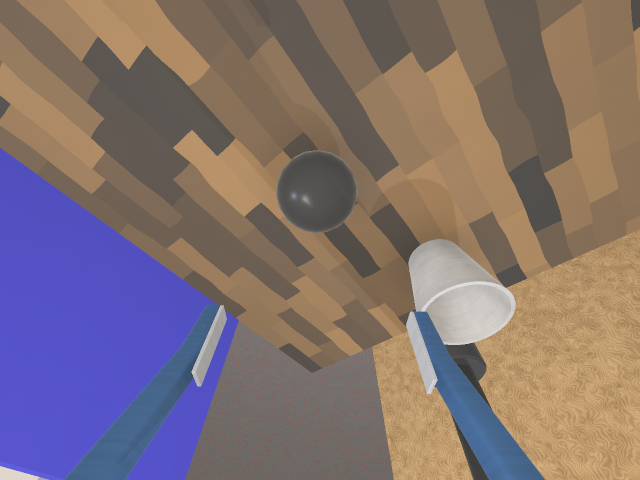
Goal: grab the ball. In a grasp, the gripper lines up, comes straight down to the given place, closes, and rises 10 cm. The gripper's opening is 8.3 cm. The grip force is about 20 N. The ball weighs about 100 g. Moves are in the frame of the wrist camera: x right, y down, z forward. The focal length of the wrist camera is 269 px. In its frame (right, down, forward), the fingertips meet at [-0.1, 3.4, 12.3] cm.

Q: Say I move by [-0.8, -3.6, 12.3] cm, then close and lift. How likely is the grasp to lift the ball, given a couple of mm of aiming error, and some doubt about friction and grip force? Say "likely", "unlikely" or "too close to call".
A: unlikely

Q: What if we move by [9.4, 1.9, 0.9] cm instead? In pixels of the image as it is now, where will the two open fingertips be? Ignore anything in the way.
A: [425, 346] and [594, 352]

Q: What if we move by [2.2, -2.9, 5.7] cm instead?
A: [288, 245] and [412, 249]
